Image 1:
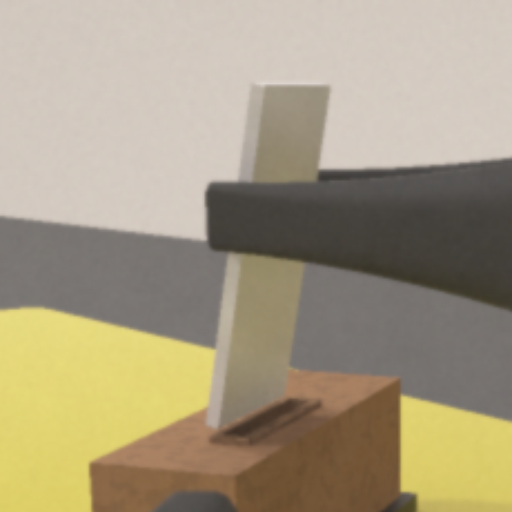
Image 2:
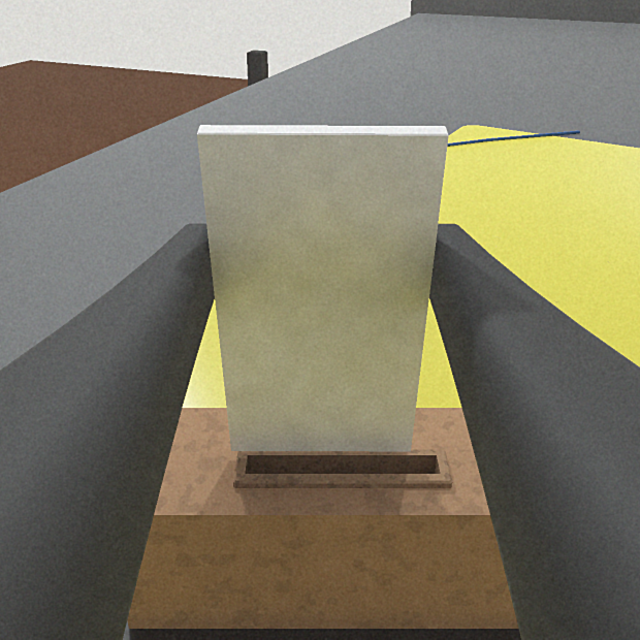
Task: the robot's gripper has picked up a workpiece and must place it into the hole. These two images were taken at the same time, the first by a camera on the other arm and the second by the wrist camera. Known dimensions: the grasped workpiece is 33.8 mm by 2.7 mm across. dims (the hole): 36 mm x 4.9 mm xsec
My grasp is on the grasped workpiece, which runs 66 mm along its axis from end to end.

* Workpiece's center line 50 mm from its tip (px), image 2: [322, 226]
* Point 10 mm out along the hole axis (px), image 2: [343, 421]
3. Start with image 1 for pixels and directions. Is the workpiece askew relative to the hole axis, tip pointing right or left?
Left
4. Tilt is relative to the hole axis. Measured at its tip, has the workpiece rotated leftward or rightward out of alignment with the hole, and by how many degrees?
Leftward, 9°
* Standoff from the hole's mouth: 1.8 mm
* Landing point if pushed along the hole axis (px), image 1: [247, 419]
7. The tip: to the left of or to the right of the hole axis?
Left
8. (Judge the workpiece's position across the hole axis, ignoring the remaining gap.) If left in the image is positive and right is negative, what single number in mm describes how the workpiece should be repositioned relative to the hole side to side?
-4.3 mm
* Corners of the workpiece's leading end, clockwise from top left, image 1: [205, 426], [272, 393], [284, 396], [218, 429]
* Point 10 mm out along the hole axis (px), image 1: [266, 368]
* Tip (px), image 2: [321, 446]
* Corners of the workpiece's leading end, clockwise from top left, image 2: [232, 439], [409, 440], [410, 452], [231, 451]
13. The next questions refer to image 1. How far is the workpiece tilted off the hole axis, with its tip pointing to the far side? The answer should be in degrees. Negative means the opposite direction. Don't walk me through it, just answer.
4
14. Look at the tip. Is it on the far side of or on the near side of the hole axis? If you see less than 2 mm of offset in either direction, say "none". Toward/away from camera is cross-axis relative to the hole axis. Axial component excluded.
Near side
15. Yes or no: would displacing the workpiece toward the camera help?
No
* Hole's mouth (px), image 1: [268, 416]
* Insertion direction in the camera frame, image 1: [-0.02, 0.96, 0.30]
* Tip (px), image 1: [246, 410]
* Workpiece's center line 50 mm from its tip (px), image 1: [281, 166]
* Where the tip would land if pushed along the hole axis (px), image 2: [321, 453]
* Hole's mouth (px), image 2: [342, 464]
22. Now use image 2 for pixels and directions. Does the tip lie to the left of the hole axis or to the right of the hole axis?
Left
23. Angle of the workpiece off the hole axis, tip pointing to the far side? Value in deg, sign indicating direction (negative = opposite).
10
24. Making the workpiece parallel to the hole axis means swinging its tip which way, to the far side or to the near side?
Near side
